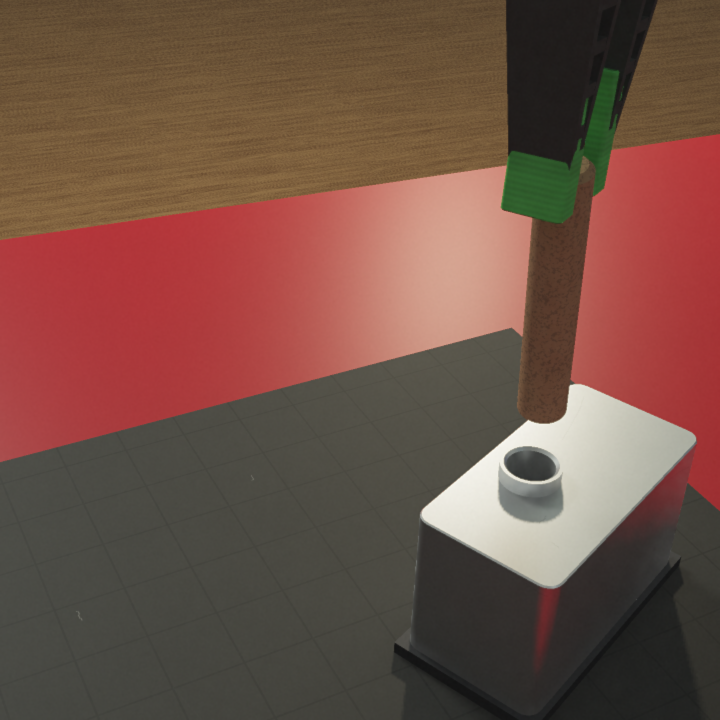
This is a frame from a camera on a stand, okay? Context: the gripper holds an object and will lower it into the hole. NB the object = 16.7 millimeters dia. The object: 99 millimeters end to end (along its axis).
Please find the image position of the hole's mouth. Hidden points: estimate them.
[531, 463]

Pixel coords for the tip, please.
[541, 410]

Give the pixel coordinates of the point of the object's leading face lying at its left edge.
[522, 408]

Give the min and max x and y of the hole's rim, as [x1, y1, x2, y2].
[506, 448, 556, 479]

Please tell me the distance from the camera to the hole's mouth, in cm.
41.7 cm

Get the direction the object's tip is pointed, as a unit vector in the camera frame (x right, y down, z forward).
[0.03, 0.74, 0.67]

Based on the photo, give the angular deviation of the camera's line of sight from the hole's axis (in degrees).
52 deg

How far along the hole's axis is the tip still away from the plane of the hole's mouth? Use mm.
22 mm

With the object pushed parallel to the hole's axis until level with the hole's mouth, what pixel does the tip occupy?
[534, 461]

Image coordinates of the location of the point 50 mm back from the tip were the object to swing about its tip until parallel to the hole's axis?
[560, 282]

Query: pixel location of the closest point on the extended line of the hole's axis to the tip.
[538, 413]

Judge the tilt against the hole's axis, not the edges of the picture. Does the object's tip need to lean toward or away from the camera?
It needs to lean toward the camera.

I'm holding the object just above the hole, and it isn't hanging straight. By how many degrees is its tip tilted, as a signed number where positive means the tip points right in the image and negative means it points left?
2°

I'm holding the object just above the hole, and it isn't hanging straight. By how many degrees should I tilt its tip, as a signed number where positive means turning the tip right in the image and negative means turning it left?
-2°

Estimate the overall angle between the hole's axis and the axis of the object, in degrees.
9 deg
